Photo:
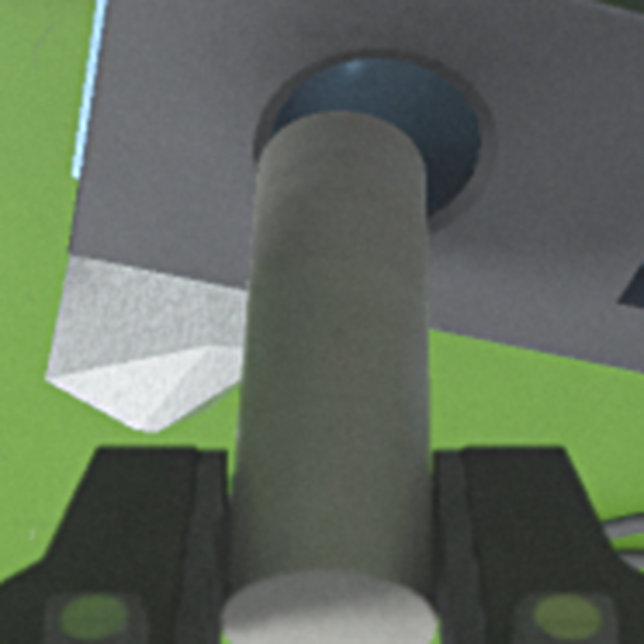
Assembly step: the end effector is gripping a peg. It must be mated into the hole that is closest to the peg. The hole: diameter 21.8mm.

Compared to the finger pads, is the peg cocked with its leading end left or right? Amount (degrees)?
1 degree right
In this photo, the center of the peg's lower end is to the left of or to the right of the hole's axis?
Left
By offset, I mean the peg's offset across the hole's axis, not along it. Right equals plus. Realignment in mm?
3.5 mm
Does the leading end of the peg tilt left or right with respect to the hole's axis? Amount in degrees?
1 degree right
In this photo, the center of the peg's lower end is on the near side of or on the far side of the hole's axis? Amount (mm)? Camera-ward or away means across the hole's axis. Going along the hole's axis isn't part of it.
2.9 mm to the far side
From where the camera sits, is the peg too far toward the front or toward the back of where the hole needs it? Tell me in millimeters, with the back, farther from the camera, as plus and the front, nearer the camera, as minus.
+2.9 mm
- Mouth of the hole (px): [375, 154]
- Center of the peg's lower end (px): [341, 179]
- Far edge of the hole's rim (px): [374, 234]
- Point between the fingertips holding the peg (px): [330, 489]
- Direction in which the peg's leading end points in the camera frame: [0.02, -0.84, 0.55]
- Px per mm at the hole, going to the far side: 7.8
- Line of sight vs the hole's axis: 39 degrees
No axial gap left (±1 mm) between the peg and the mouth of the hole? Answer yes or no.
Yes
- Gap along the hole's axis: 0.4 mm
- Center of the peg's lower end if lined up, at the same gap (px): [375, 157]
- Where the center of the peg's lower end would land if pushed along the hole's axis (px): [341, 177]
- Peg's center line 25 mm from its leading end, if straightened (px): [339, 358]
